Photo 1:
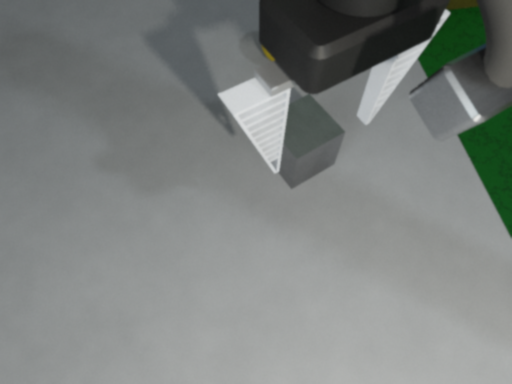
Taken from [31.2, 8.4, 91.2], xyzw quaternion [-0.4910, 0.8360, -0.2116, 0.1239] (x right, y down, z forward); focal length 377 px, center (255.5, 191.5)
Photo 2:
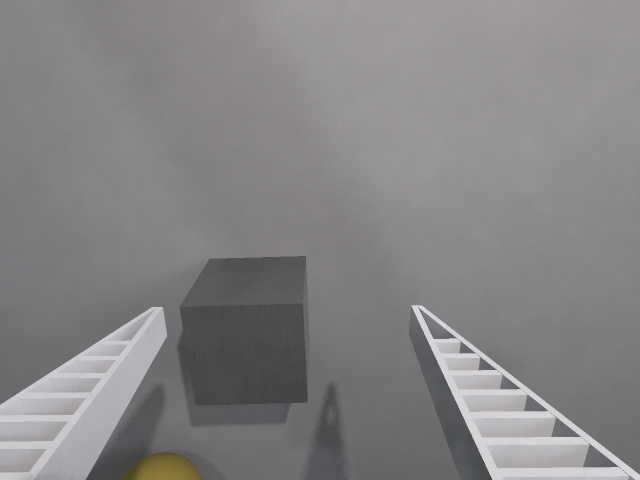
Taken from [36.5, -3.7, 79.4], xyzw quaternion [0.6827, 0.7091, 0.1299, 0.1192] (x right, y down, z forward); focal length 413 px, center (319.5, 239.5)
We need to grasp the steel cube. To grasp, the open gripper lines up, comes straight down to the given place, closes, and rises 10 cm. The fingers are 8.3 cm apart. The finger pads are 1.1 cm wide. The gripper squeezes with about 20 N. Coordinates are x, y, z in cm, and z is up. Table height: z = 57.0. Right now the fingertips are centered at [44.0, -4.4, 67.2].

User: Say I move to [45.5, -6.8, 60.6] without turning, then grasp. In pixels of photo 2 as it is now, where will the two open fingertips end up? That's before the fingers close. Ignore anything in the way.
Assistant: [163, 275] and [330, 274]

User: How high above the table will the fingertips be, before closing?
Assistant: 3.6 cm

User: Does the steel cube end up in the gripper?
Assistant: No
